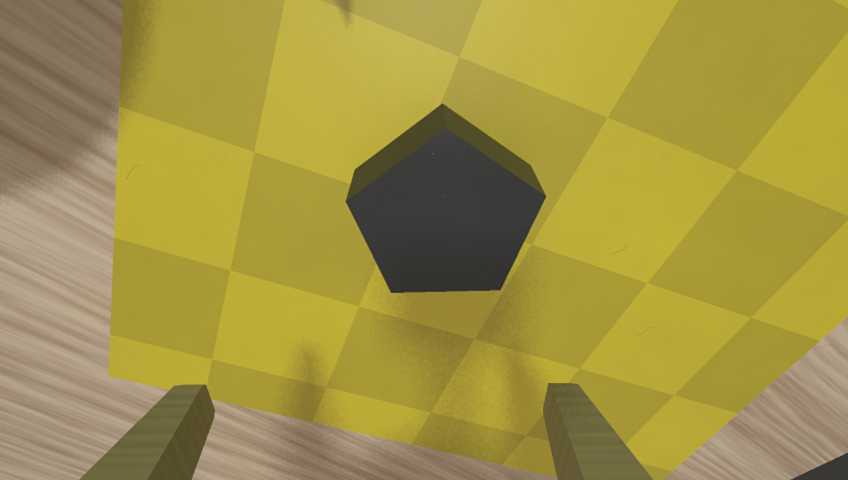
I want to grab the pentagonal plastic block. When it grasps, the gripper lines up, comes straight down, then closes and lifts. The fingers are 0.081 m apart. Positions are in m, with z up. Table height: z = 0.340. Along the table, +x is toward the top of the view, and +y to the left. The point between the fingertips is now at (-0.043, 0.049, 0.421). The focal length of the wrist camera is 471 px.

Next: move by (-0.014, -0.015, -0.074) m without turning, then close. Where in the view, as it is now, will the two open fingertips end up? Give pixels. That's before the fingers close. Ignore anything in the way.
(330, 265) and (536, 265)

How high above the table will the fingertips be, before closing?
0.007 m

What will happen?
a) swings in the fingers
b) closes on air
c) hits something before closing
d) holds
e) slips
d

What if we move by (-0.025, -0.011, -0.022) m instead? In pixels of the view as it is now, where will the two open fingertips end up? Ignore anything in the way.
(291, 392) and (552, 391)

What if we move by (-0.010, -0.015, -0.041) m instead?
(310, 315) and (558, 315)

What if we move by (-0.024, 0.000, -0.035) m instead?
(267, 359) and (511, 358)

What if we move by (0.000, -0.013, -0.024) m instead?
(289, 329) and (573, 328)
